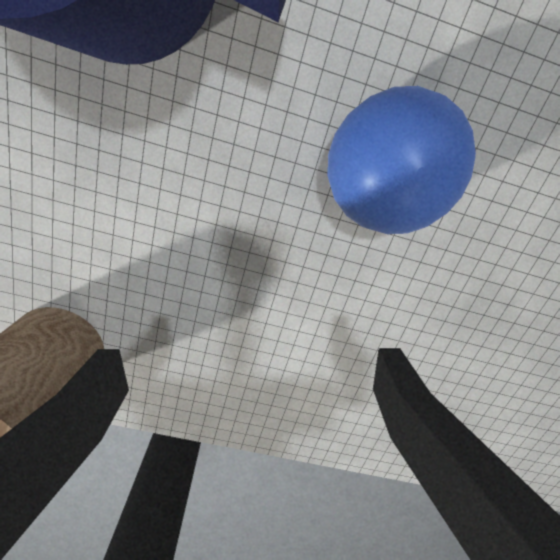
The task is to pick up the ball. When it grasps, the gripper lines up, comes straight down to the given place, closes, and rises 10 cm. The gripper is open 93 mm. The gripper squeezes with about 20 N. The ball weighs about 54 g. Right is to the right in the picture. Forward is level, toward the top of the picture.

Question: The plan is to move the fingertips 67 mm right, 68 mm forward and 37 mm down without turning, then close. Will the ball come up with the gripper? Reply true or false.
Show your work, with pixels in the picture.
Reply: Open fingertips: (304, 166) and (543, 166)
Their height above the table: 35 mm
Way in: clear.
The fingers overlap it by 21 mm from their tips.
Width at the pads: 53 mm
Once gripped, the pads press on it about 10° from head-on.
Weight: about 54 g
Center of mass: (396, 164), 1 mm horizontally from the middle of where it's gripped
The pads can hold that.
Answer: true
